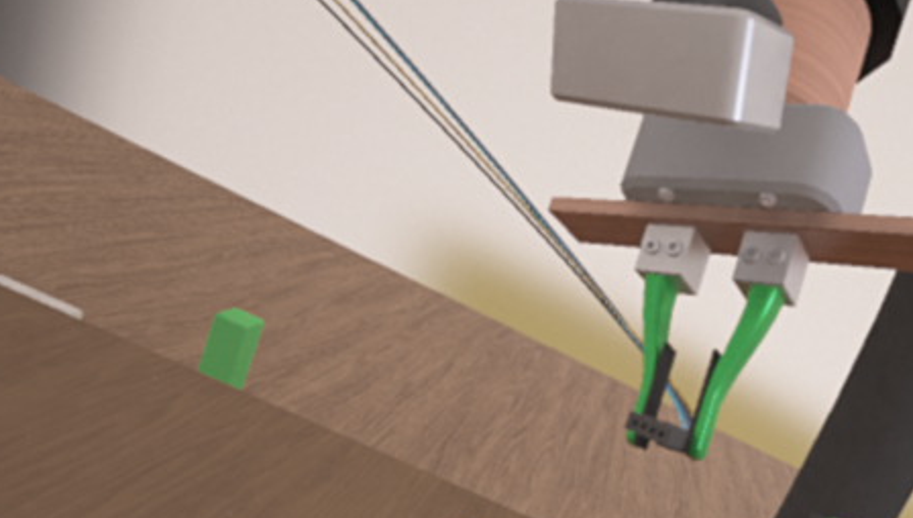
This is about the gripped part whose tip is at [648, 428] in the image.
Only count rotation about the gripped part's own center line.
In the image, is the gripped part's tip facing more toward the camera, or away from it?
toward
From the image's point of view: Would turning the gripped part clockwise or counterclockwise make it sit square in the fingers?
counterclockwise
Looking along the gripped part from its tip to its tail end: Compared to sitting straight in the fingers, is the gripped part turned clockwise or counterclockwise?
clockwise
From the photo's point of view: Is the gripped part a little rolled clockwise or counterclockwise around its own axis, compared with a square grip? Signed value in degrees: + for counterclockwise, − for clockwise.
-11.5
